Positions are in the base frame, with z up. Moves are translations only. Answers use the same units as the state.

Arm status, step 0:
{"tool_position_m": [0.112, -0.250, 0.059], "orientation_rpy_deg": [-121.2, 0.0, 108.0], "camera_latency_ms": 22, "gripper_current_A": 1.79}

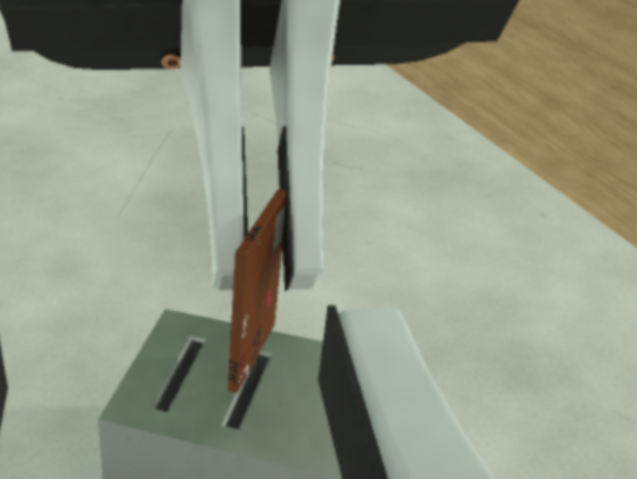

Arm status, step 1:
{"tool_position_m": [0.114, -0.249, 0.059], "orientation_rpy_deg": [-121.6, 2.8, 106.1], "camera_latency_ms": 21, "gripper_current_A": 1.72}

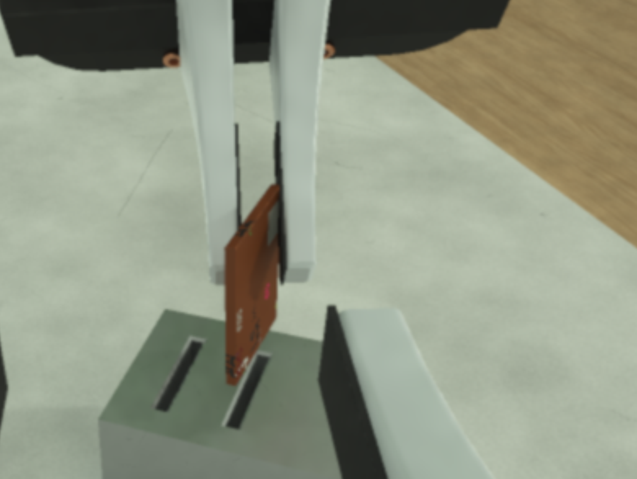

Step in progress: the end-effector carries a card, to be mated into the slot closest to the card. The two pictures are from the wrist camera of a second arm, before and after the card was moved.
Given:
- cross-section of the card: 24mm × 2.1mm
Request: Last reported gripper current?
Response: 1.72 A

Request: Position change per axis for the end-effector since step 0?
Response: [0.002, 0.001, 0.000]

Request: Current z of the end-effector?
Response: 0.059 m
